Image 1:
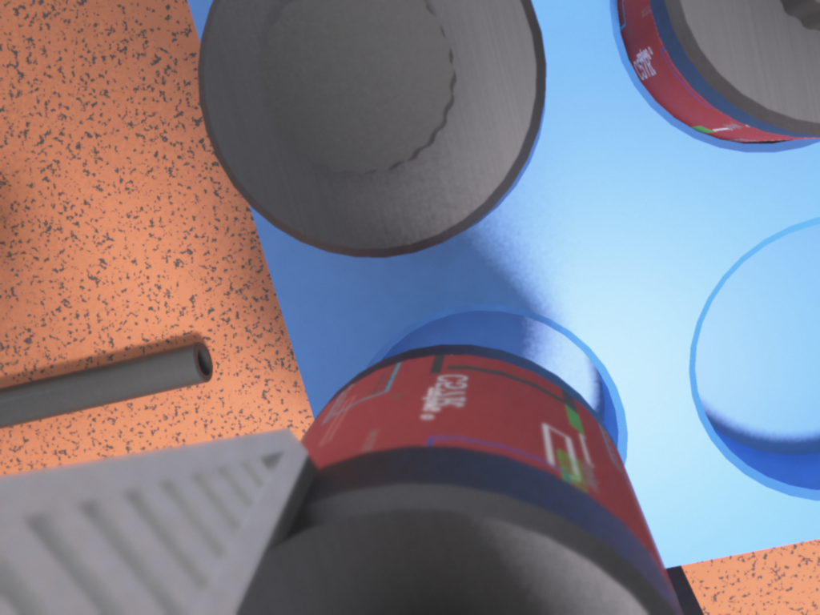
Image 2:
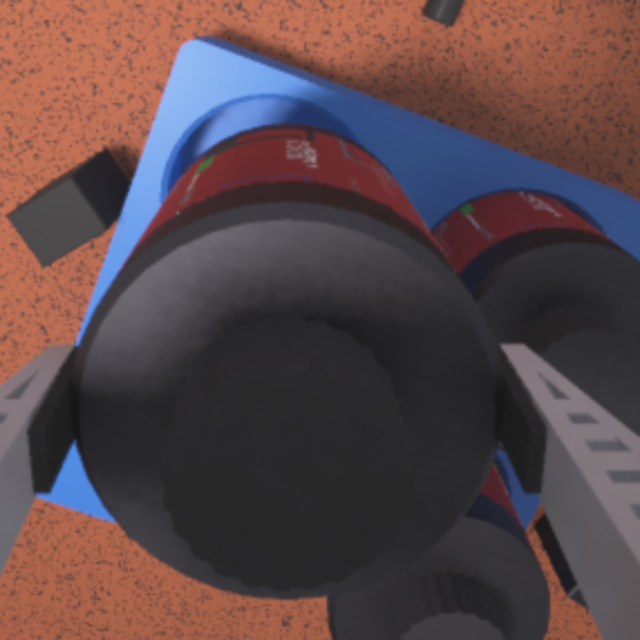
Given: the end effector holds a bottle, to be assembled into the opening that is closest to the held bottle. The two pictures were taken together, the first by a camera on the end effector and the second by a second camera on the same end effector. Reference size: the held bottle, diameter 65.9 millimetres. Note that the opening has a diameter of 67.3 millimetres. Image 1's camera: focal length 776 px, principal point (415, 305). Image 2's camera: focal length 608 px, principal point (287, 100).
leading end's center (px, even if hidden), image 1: (458, 501)
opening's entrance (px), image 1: (484, 441)
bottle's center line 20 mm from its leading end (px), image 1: (452, 552)
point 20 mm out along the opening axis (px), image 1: (484, 472)
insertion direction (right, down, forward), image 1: [0.09, -0.19, 0.98]
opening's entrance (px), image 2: (268, 200)
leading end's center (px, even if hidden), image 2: (287, 247)
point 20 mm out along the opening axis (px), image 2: (266, 222)
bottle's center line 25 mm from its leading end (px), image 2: (287, 291)
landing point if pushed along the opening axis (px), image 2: (286, 194)
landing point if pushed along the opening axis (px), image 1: (464, 427)

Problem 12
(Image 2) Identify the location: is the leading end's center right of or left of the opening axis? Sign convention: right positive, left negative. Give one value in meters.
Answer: 0.0059

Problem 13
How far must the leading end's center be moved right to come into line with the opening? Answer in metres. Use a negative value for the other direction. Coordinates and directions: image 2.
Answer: -0.0059

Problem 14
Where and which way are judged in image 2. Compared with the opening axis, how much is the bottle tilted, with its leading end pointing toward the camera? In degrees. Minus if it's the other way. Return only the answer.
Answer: -1

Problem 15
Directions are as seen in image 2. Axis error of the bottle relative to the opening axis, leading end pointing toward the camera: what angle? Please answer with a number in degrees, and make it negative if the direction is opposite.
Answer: -1

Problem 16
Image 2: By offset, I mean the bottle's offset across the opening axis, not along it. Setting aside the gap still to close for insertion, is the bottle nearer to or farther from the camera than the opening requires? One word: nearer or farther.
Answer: nearer

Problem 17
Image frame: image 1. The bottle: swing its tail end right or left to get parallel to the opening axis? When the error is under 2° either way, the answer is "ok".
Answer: ok
